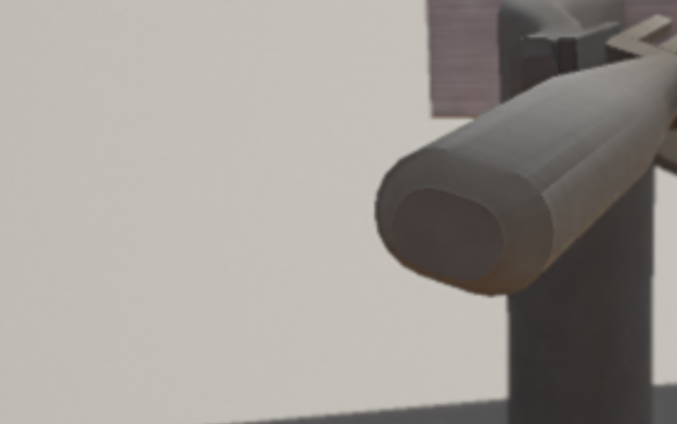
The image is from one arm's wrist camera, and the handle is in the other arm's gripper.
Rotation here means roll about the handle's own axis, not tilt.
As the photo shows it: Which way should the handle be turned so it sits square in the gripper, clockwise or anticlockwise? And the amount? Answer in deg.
19° anticlockwise

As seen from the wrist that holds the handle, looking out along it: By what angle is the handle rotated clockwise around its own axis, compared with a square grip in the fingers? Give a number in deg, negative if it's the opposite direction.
-19

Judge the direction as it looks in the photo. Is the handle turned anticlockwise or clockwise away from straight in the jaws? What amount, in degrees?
19° clockwise
